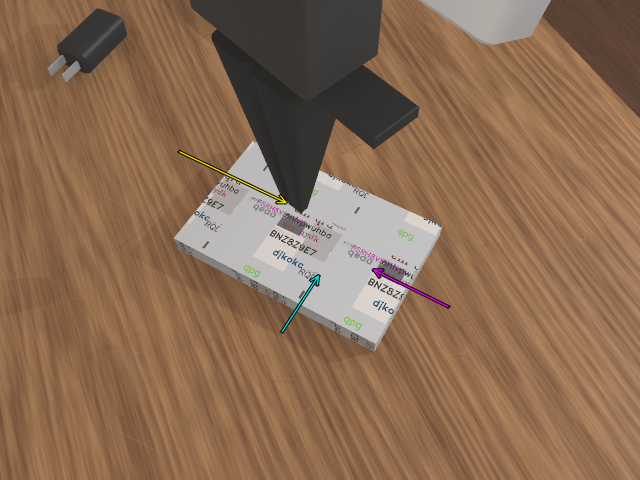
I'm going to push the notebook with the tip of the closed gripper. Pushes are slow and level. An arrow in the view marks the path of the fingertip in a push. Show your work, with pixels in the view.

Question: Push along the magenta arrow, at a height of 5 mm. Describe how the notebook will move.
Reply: Center of mass: (308, 237)
Path: (448, 306) to (373, 270)
The line of the push goes through the center of mass.
That leaves almost no lever to turn it.
Answer: It slides along with almost no turn.
